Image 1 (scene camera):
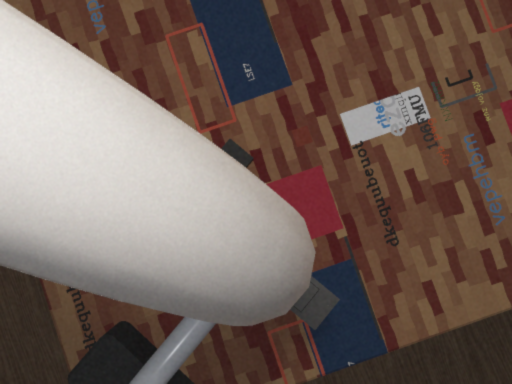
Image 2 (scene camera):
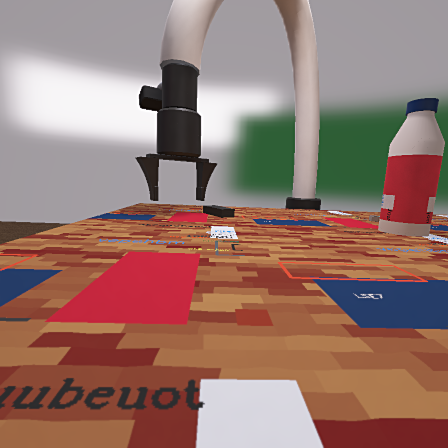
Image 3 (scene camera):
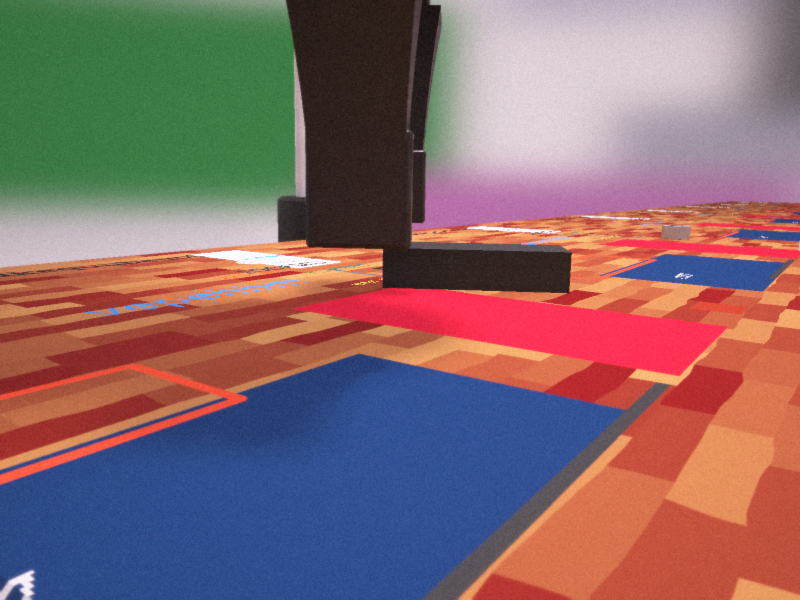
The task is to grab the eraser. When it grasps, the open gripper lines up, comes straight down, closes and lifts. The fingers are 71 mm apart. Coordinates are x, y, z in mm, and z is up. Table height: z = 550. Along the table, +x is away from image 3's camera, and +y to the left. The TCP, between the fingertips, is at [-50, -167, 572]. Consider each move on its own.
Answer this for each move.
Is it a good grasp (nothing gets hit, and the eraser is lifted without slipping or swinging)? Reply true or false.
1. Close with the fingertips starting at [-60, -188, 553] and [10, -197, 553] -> false
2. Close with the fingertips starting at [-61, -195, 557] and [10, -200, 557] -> false
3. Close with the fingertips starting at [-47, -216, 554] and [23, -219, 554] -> true
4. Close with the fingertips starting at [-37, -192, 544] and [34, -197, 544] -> false
